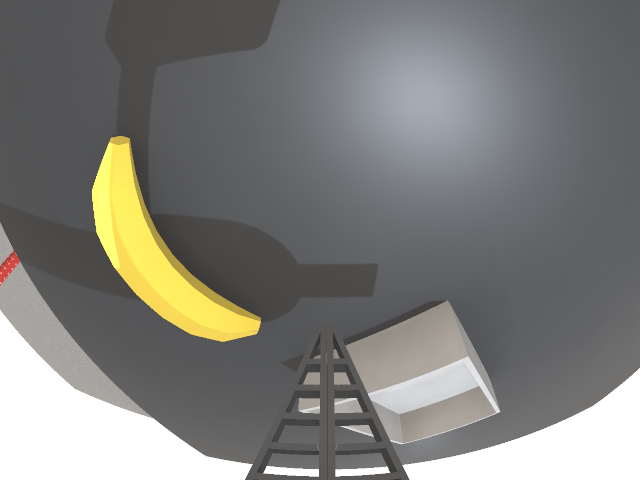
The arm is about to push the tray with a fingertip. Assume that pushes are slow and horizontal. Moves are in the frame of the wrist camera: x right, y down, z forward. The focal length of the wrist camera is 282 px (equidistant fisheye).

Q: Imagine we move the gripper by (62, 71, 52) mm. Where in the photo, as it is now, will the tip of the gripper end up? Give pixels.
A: (407, 393)

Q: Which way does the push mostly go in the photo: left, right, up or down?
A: right

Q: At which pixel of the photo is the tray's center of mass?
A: (418, 389)

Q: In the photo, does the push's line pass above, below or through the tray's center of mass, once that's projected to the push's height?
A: Through it

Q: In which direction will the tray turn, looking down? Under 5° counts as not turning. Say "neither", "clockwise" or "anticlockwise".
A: neither

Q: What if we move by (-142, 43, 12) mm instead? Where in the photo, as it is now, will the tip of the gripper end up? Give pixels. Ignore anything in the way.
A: (112, 366)

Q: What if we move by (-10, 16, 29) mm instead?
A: (308, 339)

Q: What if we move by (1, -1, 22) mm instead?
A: (327, 316)

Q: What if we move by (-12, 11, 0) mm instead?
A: (301, 350)
